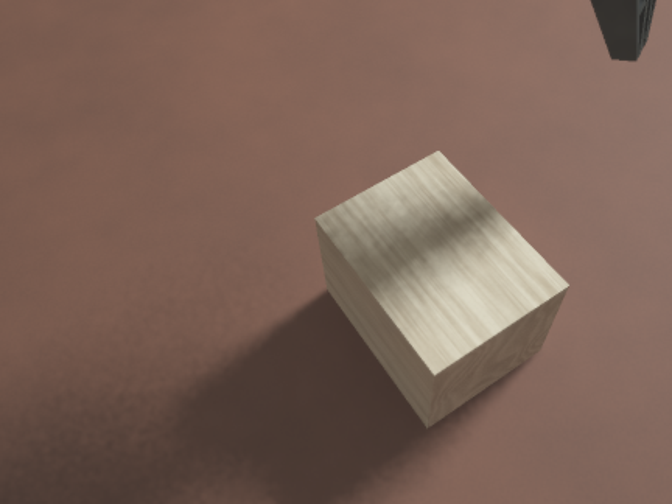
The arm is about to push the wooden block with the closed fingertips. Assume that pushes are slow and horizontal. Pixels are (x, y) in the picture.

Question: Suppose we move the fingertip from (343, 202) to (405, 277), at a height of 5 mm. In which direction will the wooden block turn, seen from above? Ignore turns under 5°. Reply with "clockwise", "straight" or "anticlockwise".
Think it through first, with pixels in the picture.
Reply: In the picture, it goes mostly down.
The center of mass is at (433, 287). Projected to the push's height, it's at (430, 310).
The push's line passes through the center of mass.
Pushing down, through the center of mass, slides it with almost no turn.
Answer: straight
